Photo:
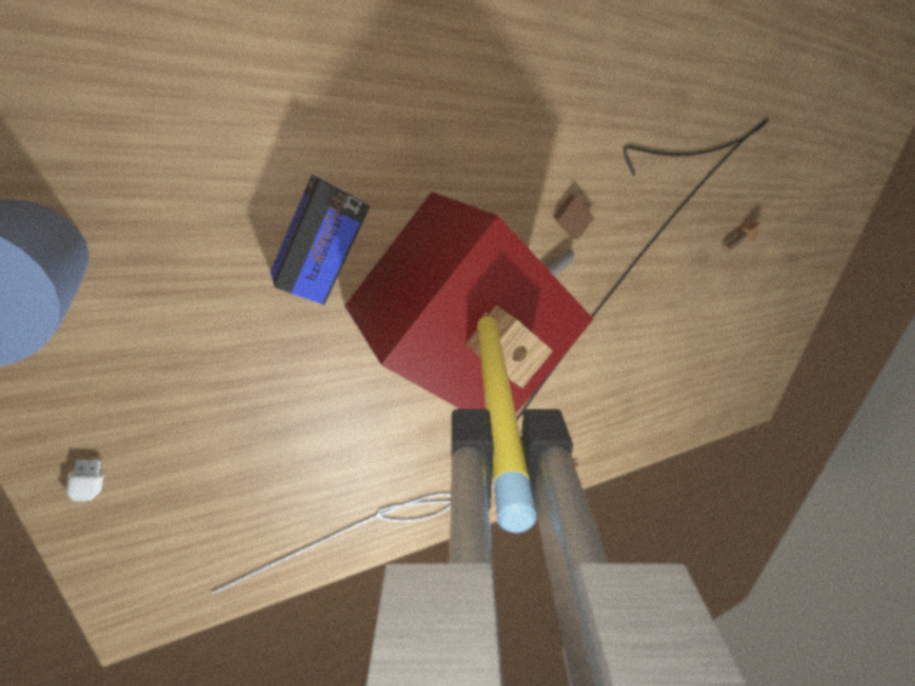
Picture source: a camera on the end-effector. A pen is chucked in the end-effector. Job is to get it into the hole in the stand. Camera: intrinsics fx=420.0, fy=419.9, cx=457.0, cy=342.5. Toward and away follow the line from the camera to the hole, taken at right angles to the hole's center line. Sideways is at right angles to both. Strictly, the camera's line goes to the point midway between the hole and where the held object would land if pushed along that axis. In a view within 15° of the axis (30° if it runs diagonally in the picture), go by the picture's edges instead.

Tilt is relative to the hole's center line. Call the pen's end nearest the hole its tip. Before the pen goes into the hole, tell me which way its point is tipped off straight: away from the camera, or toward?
Away

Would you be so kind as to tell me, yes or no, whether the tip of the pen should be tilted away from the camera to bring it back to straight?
No

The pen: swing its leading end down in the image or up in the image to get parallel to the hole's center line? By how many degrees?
down, 16 degrees

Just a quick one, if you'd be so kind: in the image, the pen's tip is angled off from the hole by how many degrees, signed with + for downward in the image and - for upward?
-16°

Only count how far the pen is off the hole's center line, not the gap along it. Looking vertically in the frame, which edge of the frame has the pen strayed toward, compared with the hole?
The top edge

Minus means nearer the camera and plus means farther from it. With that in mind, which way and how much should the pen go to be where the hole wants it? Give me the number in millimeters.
+43.4 mm

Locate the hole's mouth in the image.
[519, 353]

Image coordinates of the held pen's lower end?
[485, 313]

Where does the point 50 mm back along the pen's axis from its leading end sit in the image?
[493, 365]

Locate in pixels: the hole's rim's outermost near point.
[514, 349]

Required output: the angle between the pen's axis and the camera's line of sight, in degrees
23 degrees

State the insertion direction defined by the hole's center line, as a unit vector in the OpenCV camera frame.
[-0.44, -0.43, 0.79]

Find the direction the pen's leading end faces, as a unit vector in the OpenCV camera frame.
[0.00, -0.45, 0.89]

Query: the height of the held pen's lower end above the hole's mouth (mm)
8.0 mm

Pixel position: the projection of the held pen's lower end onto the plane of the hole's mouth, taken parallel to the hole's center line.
[477, 307]

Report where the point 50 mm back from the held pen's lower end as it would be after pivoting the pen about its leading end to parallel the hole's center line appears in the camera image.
[547, 360]
